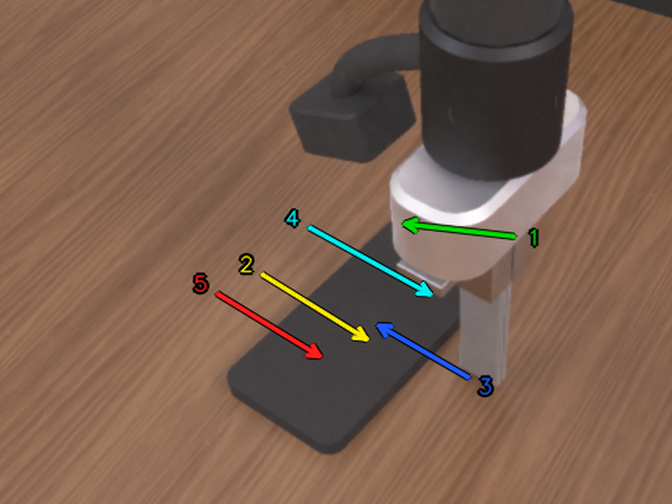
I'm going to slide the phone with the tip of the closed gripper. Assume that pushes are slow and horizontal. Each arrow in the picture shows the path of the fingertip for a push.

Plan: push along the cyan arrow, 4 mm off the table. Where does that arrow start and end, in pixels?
From [309, 227] to [429, 294]

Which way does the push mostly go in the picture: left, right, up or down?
right

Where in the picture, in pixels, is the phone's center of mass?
[372, 323]

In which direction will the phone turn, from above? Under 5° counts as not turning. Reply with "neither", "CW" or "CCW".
CW
